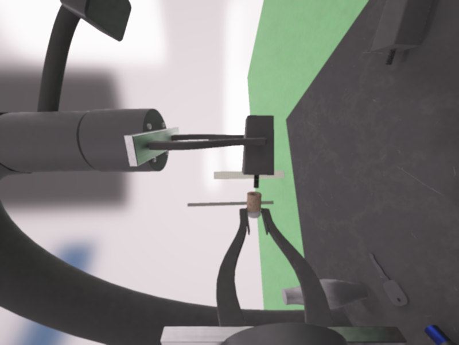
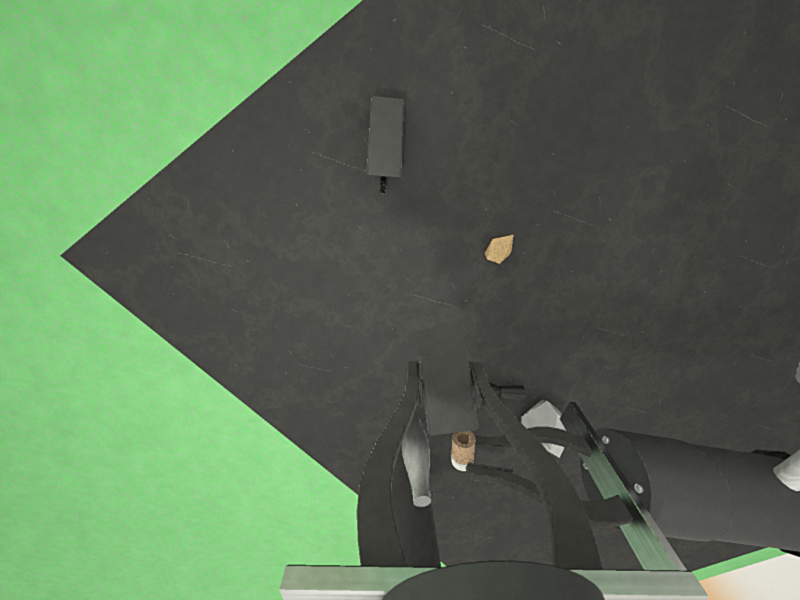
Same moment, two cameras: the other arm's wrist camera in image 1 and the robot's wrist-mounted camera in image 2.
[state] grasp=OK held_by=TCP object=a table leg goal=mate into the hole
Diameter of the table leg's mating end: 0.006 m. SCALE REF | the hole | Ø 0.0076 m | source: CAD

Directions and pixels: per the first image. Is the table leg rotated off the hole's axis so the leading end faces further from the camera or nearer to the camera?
nearer
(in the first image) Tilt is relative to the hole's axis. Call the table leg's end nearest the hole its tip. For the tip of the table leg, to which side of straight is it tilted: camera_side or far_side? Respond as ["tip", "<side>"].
["tip", "camera_side"]
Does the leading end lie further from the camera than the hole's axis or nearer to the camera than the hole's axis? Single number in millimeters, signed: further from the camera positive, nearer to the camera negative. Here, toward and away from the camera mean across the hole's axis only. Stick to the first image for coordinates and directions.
7.0
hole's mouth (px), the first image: [254, 193]
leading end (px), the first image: [256, 187]
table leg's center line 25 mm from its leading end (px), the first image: [257, 163]
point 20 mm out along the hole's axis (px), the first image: [254, 174]
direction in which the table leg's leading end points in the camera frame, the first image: [-0.02, 0.99, 0.12]
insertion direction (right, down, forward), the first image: [0.00, 0.97, 0.24]
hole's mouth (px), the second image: [463, 437]
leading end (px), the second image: [452, 430]
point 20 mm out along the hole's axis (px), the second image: [464, 415]
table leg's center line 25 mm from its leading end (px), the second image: [448, 401]
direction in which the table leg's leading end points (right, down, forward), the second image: [0.17, 0.88, 0.43]
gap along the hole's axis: 4.1 mm
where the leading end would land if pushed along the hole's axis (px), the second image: [452, 434]
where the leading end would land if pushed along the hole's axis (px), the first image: [256, 191]
